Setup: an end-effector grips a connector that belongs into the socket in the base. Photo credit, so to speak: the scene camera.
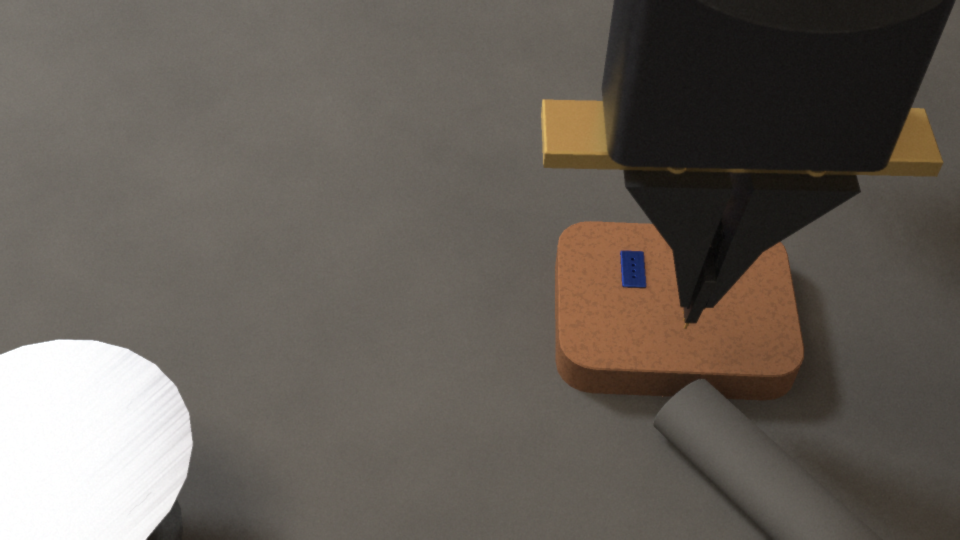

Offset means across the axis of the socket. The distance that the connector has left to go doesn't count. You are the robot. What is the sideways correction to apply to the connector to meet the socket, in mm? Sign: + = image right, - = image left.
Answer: -19.1 mm

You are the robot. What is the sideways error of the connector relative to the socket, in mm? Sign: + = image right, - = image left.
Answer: +19.1 mm

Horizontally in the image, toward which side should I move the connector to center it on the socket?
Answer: The left.

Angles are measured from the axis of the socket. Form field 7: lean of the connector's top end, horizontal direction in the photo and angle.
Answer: Right, 4°

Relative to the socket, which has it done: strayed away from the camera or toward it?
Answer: toward

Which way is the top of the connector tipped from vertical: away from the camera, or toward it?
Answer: toward

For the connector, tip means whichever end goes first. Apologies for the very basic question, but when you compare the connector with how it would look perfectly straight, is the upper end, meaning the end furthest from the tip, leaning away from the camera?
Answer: No
